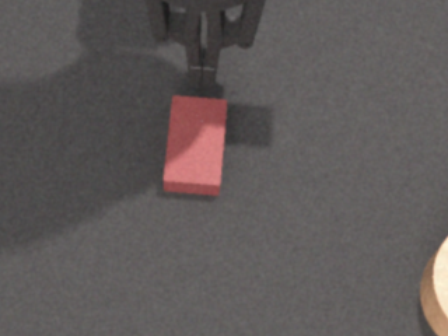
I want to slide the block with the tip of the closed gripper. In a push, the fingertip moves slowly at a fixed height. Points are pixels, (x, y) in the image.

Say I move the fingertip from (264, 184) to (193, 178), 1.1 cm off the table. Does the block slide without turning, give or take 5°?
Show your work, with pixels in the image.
In the image, it goes mostly left.
The center of mass is at (195, 145).
The push's line passes below the center of mass.
Pushing left, below the center of mass, turns it clockwise.
Answer: No.
